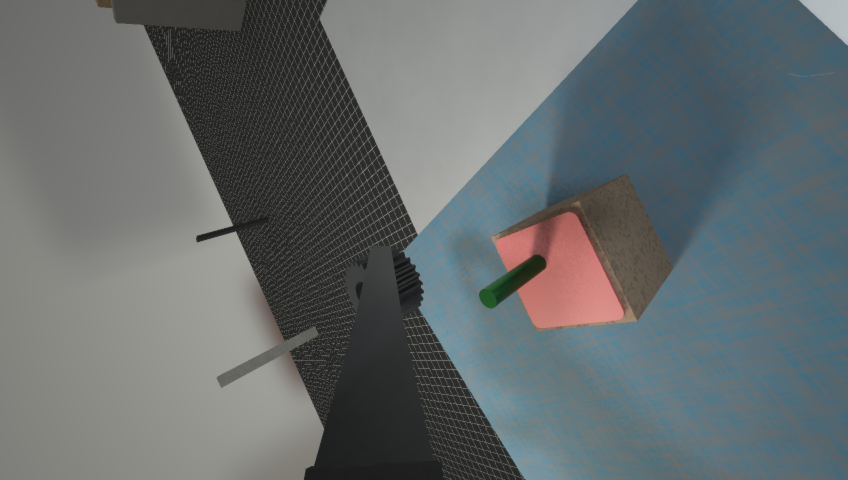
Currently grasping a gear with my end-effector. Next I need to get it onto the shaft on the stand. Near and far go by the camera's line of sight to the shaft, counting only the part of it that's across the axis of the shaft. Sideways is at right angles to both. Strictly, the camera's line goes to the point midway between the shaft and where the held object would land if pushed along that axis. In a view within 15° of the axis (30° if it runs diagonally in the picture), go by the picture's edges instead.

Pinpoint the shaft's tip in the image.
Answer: (487, 298)

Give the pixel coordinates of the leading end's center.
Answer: (399, 279)

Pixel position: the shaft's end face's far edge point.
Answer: (481, 301)

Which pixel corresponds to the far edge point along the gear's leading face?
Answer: (387, 289)

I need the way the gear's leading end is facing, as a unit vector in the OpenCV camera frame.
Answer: [0.71, -0.32, 0.63]

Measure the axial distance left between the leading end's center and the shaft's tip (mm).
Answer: 44.0

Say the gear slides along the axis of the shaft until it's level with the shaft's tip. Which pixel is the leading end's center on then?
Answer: (457, 249)

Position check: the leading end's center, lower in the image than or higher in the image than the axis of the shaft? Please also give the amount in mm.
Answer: 31.8 mm higher

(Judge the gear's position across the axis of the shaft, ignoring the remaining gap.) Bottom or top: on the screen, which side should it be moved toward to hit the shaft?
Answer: bottom

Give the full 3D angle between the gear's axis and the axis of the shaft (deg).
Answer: 0
